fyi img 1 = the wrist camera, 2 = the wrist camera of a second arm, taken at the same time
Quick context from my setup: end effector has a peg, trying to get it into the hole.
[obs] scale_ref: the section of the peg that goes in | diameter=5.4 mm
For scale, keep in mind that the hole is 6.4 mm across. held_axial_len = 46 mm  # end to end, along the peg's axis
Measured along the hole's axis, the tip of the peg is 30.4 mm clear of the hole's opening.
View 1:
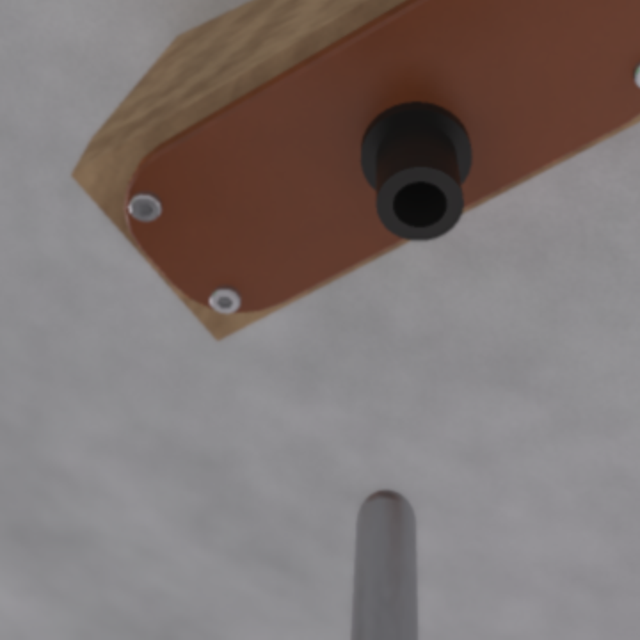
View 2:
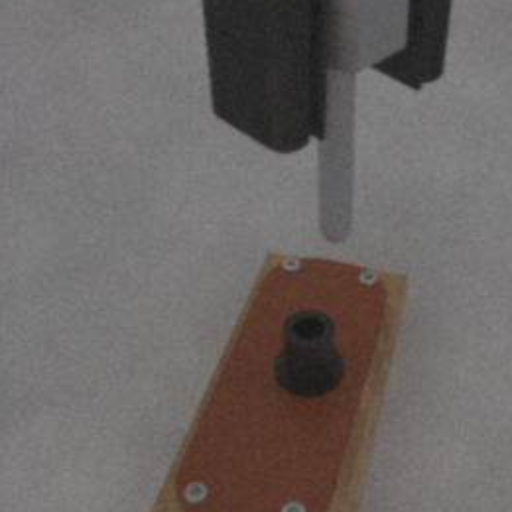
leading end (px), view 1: (386, 497)
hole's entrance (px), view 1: (420, 204)
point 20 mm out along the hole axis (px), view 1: (429, 322)
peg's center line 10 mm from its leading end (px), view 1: (385, 604)
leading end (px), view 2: (335, 238)
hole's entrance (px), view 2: (309, 327)
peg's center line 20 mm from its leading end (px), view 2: (335, 128)
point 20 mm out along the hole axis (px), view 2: (308, 246)
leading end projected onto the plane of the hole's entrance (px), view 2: (332, 368)
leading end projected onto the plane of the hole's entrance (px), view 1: (383, 280)
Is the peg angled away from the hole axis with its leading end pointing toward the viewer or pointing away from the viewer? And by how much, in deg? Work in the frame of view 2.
1° away
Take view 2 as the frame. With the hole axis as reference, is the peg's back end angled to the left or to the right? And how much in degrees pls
1° left
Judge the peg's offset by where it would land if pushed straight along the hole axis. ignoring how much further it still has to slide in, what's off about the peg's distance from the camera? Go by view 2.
it's too close
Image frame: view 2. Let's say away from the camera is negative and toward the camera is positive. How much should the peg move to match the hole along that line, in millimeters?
-11 mm
